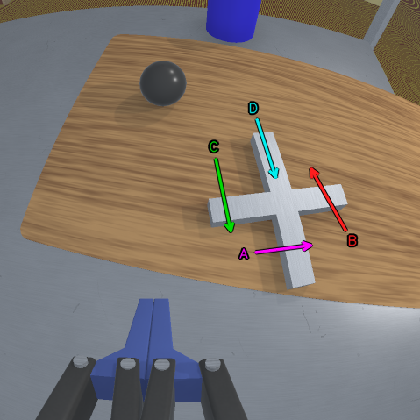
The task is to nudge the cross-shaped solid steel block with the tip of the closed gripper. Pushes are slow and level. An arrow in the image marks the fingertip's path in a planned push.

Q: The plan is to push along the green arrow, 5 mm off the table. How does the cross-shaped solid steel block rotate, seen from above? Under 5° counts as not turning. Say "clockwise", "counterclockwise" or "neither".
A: counterclockwise
